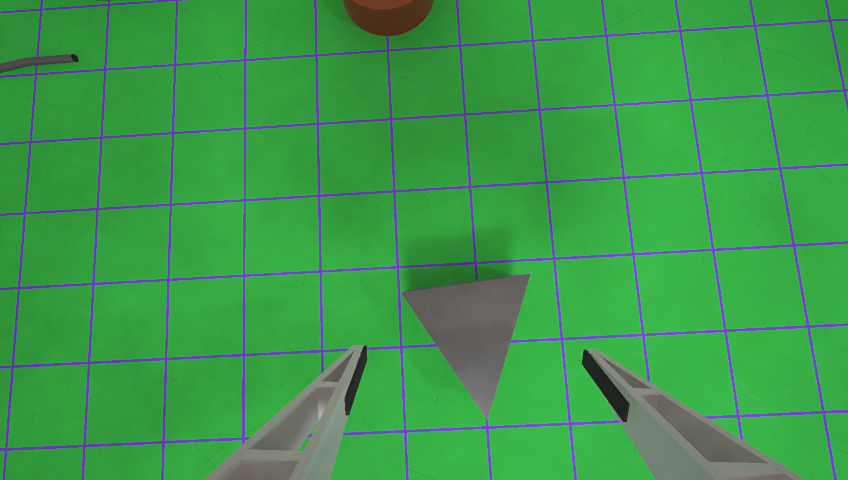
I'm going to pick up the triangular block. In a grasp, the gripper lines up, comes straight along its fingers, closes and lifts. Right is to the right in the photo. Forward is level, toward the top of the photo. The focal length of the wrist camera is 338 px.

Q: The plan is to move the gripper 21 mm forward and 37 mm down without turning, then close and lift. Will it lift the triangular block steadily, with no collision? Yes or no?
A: Yes

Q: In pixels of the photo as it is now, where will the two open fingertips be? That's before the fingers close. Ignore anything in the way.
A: (383, 285) and (542, 287)

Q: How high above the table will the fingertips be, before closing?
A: 24 mm
